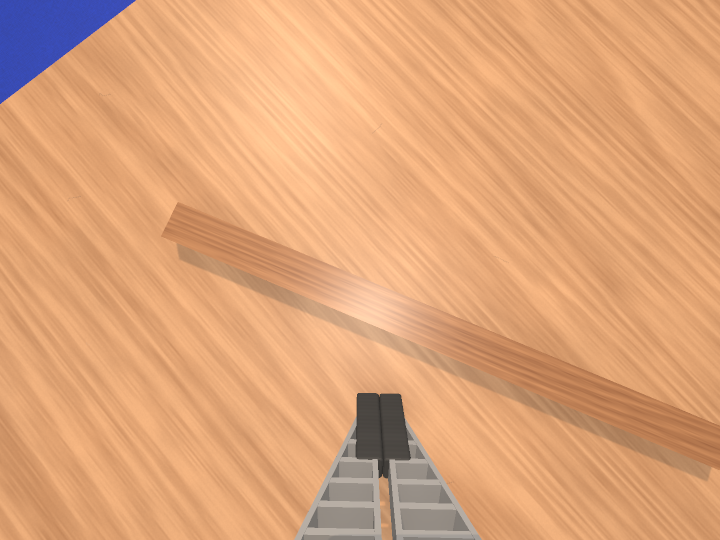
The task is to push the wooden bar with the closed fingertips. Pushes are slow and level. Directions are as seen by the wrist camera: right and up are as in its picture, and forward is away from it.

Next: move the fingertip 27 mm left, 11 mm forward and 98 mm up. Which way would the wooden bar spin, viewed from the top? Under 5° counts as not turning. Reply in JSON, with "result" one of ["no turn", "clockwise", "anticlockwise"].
{"result": "clockwise"}
